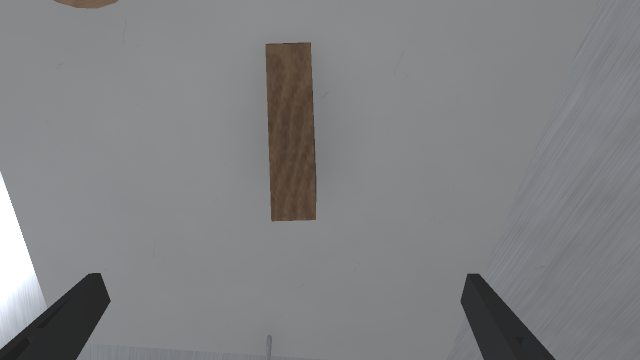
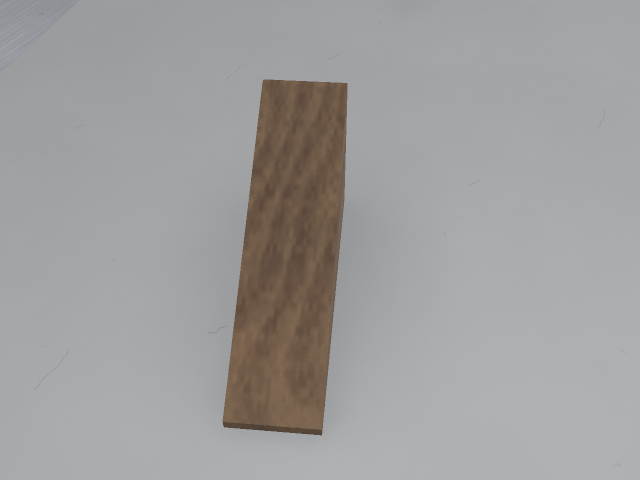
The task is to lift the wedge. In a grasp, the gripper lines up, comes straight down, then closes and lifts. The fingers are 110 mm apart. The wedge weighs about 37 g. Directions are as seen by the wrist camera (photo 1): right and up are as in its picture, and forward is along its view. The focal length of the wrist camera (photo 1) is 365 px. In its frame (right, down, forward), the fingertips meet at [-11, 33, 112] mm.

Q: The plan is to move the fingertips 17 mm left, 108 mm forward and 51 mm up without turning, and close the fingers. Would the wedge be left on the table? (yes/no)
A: no

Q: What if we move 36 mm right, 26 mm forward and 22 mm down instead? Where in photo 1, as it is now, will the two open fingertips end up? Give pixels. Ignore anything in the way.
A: [240, 324] and [530, 324]
